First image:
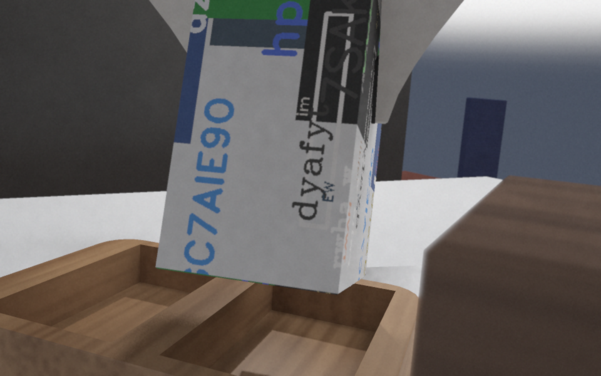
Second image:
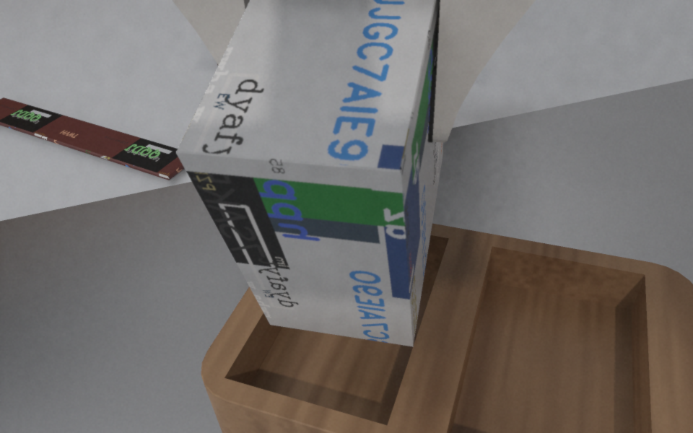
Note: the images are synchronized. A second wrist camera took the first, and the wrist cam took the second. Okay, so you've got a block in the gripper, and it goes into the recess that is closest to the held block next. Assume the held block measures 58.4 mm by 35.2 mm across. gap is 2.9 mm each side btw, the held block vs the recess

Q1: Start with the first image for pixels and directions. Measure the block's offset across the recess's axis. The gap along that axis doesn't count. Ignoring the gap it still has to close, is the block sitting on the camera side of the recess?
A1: Yes
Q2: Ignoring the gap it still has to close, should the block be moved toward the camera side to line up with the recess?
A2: No
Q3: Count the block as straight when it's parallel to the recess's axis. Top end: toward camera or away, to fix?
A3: toward
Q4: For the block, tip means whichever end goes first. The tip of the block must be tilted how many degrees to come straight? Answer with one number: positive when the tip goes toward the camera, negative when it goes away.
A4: -15°
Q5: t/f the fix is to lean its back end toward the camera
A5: true
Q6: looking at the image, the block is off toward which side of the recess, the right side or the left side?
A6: the left side
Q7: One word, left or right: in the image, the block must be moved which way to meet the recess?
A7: right
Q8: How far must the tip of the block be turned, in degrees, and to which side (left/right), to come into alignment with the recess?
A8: 3 degrees, right
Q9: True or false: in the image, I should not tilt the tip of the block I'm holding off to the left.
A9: True
